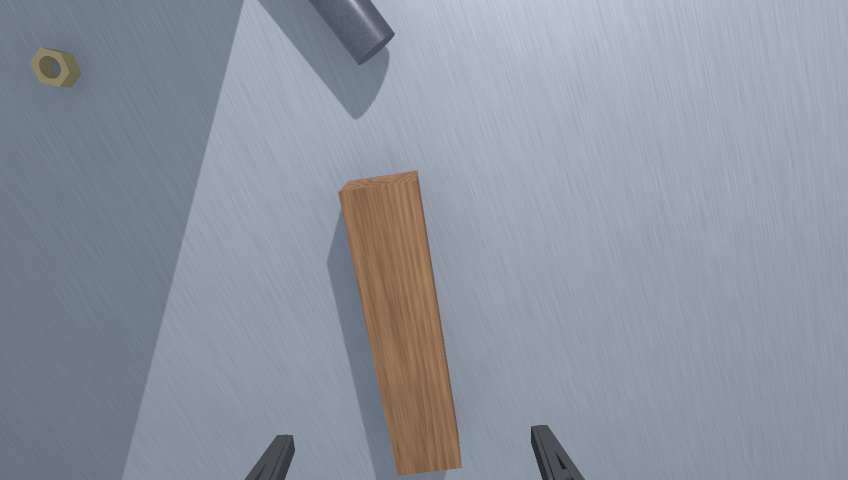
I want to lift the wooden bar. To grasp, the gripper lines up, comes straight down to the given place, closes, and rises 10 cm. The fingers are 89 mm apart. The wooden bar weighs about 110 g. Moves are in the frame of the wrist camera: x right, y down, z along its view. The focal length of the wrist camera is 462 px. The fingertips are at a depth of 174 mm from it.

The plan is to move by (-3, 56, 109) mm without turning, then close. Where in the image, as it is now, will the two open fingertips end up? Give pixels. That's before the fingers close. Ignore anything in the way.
(338, 456) and (484, 451)

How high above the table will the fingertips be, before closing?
12 mm

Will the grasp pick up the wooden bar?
No
